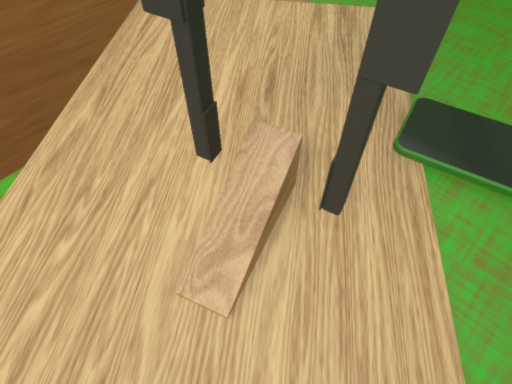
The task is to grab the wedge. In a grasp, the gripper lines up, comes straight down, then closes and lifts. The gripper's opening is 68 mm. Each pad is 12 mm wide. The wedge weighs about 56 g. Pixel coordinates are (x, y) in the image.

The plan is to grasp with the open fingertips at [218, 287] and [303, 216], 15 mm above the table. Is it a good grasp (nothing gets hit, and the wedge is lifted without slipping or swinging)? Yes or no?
No
